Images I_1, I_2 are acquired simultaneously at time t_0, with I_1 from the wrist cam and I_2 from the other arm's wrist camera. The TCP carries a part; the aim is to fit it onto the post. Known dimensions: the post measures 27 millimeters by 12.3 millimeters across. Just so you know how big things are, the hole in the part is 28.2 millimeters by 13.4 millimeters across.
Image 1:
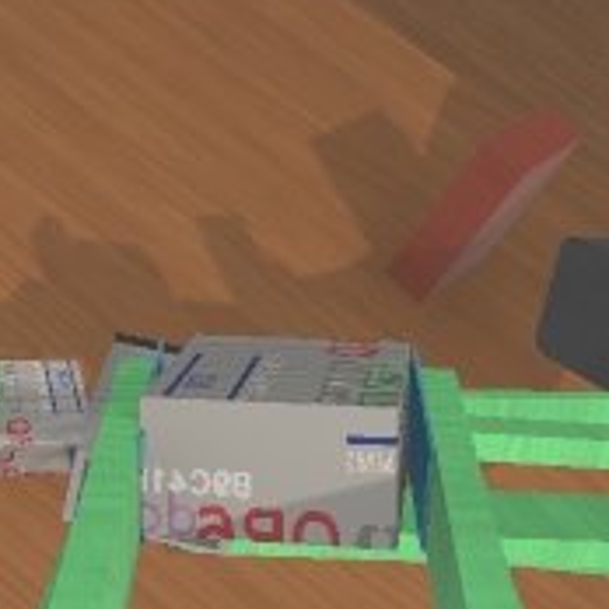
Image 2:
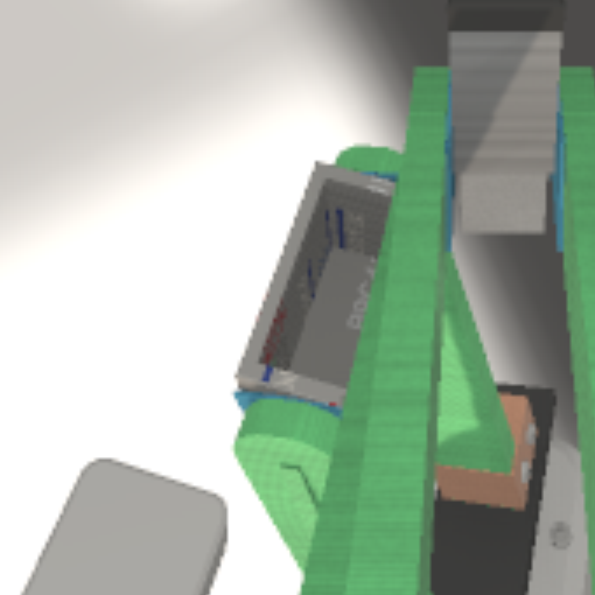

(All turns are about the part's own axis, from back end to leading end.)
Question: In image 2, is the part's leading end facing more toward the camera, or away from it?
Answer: Toward
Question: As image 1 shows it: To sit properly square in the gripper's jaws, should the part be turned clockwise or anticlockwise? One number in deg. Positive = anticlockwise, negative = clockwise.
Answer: -2
